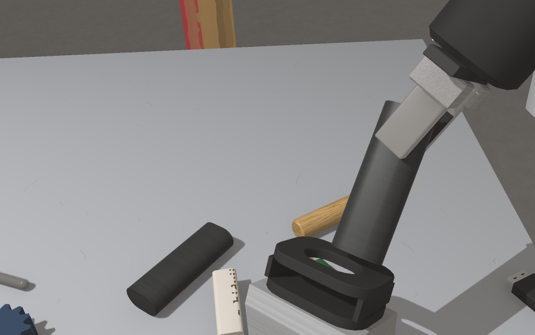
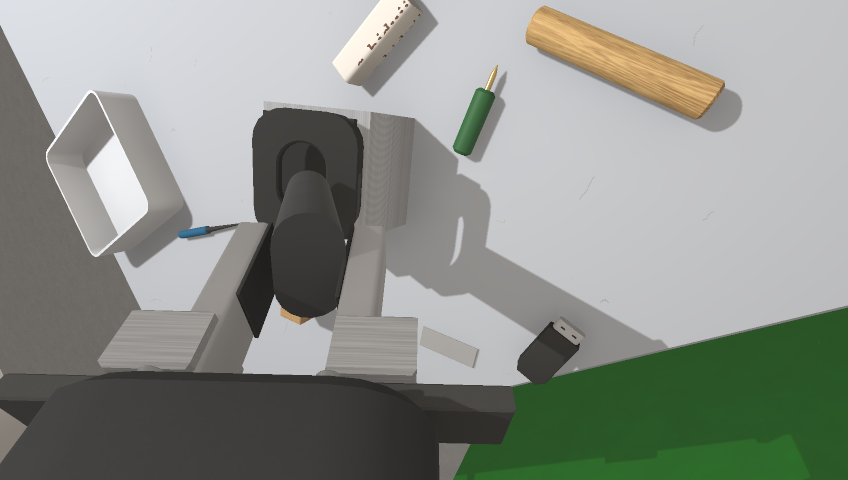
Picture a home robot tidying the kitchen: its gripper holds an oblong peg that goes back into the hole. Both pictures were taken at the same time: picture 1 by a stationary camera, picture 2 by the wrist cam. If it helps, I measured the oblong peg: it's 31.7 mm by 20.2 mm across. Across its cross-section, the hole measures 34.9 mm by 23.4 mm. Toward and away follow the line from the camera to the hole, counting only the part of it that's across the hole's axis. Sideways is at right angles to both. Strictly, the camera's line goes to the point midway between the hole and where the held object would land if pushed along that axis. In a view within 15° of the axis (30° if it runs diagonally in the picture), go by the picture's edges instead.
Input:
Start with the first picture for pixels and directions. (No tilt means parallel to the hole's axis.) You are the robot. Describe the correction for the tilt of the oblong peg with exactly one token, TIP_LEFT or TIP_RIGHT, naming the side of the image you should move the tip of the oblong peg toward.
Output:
TIP_RIGHT
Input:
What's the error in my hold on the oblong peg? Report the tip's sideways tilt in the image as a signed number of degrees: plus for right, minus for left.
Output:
-5°
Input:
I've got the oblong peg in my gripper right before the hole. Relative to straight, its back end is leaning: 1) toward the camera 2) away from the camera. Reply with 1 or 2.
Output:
2
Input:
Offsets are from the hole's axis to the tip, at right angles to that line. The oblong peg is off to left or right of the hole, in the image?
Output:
Right
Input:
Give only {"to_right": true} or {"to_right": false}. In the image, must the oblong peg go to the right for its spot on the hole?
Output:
{"to_right": false}
